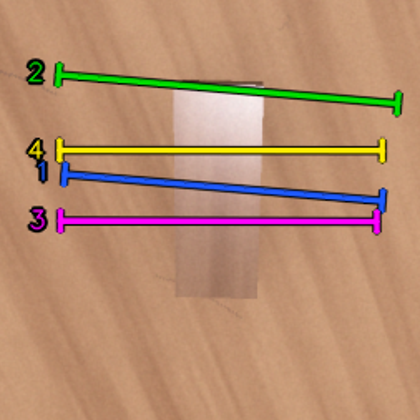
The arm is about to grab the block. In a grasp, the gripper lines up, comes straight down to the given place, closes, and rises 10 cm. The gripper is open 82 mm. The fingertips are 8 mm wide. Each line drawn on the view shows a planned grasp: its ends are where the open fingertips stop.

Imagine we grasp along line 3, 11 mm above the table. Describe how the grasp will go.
It's held firmly, and lifts cleanly.
